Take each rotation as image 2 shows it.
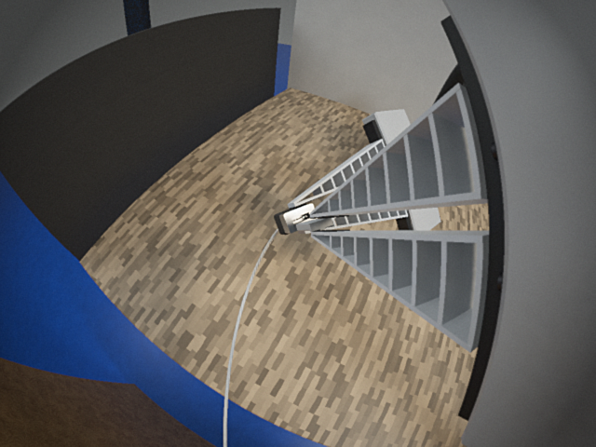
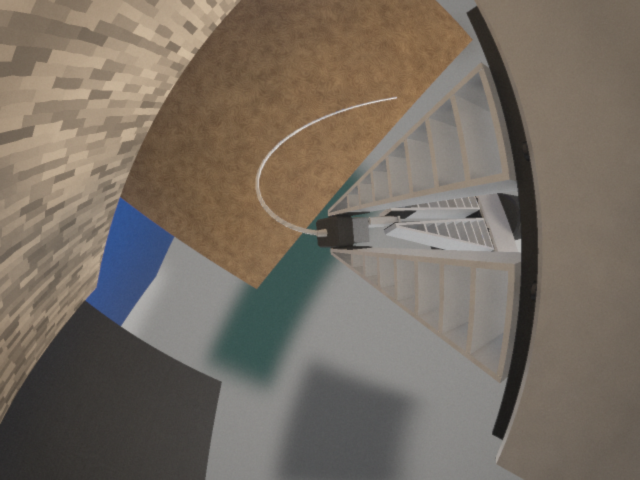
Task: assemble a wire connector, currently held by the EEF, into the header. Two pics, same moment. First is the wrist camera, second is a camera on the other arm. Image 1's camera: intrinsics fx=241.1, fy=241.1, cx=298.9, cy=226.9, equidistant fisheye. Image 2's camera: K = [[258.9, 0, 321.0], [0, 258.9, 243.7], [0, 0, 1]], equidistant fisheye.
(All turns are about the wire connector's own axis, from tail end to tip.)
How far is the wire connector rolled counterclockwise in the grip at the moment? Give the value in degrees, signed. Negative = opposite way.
-13
